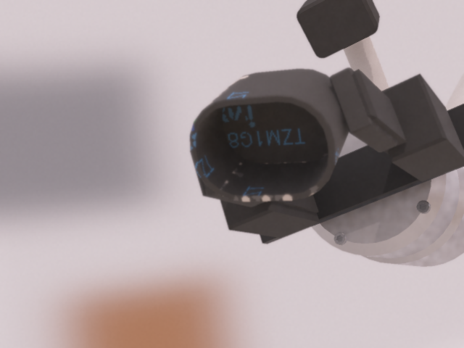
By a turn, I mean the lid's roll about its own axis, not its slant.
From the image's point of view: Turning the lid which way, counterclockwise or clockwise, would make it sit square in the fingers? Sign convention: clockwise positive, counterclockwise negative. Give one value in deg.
-20.5
